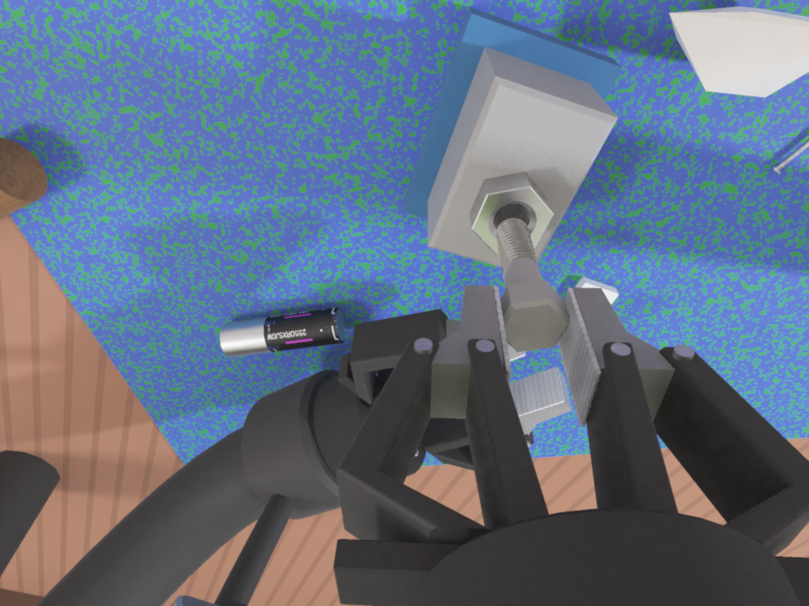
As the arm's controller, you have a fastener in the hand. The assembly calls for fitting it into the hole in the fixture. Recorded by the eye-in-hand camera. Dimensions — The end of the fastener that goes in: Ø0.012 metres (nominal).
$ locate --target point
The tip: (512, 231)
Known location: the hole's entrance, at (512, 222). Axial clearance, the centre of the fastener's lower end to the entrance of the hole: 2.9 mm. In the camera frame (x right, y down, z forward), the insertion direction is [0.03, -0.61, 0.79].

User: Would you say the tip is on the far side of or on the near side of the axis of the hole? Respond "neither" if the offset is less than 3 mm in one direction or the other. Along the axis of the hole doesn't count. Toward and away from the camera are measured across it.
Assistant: neither
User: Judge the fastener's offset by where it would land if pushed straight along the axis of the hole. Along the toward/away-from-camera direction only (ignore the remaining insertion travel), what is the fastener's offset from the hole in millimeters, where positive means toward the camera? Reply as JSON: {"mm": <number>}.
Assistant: {"mm": -2}
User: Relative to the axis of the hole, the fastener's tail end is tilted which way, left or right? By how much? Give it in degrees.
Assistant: Left, 1°
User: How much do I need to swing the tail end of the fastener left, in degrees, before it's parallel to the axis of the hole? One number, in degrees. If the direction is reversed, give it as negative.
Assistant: -1
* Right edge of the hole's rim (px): (530, 217)
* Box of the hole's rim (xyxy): [493, 206, 531, 238]
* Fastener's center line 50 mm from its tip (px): (531, 318)
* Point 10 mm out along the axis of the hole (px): (516, 236)
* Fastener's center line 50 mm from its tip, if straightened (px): (533, 318)
